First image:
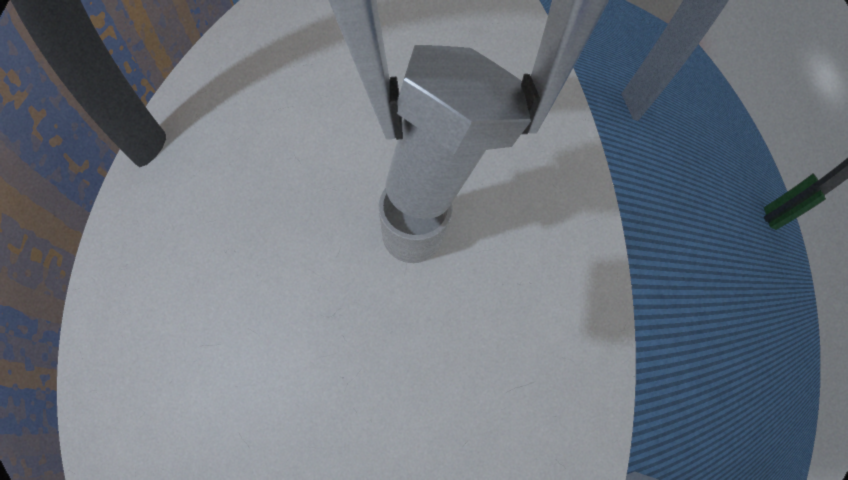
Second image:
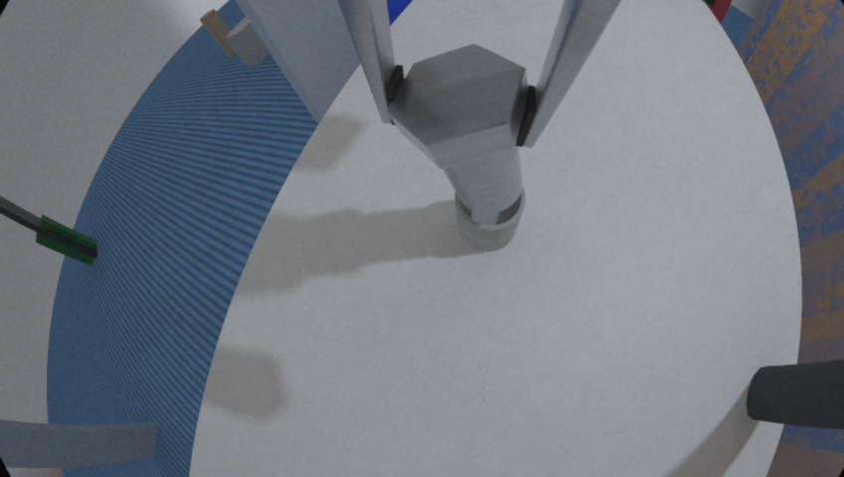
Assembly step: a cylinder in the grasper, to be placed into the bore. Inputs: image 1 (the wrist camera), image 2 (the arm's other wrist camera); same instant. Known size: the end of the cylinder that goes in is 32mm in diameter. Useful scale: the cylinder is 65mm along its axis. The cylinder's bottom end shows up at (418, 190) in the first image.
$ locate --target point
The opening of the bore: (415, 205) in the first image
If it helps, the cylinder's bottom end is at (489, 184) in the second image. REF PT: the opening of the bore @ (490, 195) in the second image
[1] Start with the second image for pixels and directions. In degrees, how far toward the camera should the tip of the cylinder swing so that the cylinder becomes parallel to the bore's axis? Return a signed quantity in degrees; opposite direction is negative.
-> 2

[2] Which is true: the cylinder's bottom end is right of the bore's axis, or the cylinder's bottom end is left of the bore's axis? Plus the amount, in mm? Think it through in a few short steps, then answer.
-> Tip at (489, 184), bore at (490, 195)
Gap along the axis ≈ 12.9 mm
Pushed straight in, it lands at (488, 196)
Its miss has a component of 1.7 px left
Scale that way ≈ 1.93 px/mm
Offset = 1.7 / 1.93 = 0.9 mm
So: 0.9 mm left

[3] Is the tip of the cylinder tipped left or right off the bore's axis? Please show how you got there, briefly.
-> Tip at (489, 184)
50 mm back along its center line: (465, 116)
If it were straight, that would be at (494, 112)
The difference has a component of 28.6 px left
At about 2.98 px/mm, that's 28.6 / 2.98 = 9.6 mm
Its upper end leans asin(9.6 / 50) = 11° that way, so its tip points right
So: right

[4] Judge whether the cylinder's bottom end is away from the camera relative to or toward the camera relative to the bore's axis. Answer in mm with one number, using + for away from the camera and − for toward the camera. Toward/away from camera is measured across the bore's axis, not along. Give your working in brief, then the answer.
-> The second image: tip at (489, 184), bore at (490, 195)
The first image: tip at (418, 190), bore at (415, 205)
Let g be the gap along the axis, d the offset away from the second image's camera, and s the offset to the right in the second image
s ≈ -0.9 mm
In the second image it looks 5.3 mm out along the axis: 0.46 g + 0.89 d + 0.01 s = 5.3
In the first image it looks 6.8 mm out along the axis: 0.48 g - 0.86 d - 0.16 s = 6.8
Solving: g = 12.7 mm, d = -0.6 mm
So: -0.6
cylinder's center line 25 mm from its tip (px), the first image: (434, 156)
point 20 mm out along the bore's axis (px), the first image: (418, 183)
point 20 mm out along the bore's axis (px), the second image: (492, 176)
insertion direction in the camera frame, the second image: [0.15, 0.33, 0.93]
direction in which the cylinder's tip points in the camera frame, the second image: [0.34, 0.31, 0.89]
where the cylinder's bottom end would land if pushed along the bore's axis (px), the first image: (417, 203)

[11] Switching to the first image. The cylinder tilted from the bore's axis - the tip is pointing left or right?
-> left
